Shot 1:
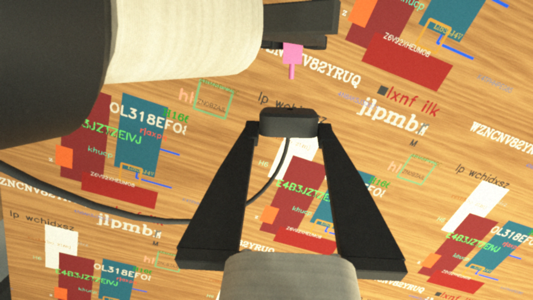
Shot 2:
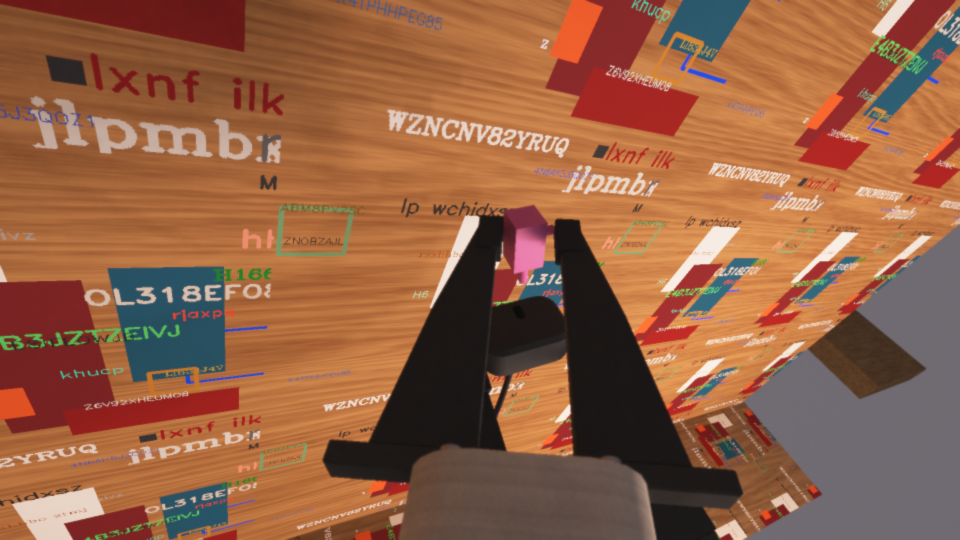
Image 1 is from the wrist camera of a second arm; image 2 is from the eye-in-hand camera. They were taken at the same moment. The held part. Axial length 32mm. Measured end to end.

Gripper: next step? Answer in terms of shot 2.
It's lined up and straight, so push it straight in.
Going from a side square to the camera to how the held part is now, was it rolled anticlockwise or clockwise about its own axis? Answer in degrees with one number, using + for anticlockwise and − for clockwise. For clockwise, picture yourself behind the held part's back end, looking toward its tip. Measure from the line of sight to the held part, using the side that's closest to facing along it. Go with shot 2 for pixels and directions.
25
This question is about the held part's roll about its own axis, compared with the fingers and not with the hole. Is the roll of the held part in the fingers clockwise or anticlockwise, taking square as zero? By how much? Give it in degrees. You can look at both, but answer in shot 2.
anticlockwise, 24°
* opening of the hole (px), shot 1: [290, 109]
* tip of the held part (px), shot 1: [291, 78]
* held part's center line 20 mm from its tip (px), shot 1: [292, 48]
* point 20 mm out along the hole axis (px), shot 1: [291, 80]
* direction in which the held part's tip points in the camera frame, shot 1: [-0.02, 0.94, 0.33]
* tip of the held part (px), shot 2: [521, 278]
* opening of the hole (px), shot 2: [519, 312]
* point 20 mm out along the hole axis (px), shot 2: [521, 280]
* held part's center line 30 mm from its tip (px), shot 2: [525, 220]
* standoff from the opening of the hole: 21 mm
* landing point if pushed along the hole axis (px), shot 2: [518, 312]
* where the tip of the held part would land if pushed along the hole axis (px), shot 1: [289, 109]
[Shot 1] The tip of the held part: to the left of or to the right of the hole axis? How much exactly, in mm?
0 mm
